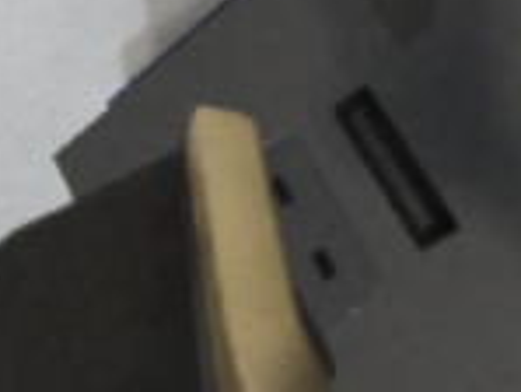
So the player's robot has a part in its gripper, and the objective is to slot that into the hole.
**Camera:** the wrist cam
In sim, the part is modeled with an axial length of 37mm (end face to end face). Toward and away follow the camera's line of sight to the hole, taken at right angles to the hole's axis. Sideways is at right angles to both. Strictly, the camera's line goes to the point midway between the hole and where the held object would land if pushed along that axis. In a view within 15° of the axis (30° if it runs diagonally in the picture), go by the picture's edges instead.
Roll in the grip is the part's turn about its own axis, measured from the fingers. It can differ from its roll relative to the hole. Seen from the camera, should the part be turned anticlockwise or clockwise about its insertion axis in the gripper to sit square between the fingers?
Anticlockwise
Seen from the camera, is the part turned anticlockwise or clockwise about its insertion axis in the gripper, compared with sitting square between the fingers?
Clockwise
